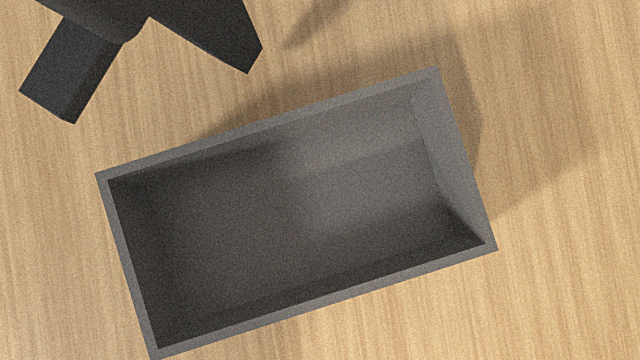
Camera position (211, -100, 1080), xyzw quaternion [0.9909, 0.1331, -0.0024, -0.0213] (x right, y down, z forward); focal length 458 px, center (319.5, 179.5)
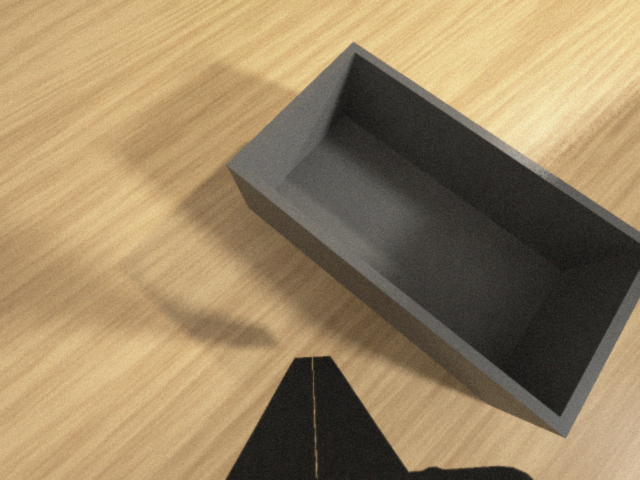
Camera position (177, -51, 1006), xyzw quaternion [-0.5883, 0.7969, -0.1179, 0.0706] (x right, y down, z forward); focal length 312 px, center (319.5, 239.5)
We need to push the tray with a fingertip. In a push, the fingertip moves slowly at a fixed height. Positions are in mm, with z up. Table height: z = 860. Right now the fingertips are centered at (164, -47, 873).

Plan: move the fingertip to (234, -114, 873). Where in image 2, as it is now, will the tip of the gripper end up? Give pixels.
(404, 169)

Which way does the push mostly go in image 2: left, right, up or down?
up

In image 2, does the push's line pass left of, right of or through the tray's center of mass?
Left of it

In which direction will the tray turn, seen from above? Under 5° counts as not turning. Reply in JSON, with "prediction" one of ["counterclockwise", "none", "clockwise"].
{"prediction": "clockwise"}
